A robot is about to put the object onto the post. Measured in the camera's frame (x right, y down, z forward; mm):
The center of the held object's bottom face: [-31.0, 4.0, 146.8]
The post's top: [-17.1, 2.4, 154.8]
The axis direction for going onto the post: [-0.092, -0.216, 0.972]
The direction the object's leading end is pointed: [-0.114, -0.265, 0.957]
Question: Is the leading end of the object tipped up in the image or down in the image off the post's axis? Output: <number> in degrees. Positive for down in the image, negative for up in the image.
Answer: -3

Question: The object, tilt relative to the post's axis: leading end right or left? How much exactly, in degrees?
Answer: 1° left

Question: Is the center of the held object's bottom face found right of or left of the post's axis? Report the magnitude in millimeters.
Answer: 14.6 mm left
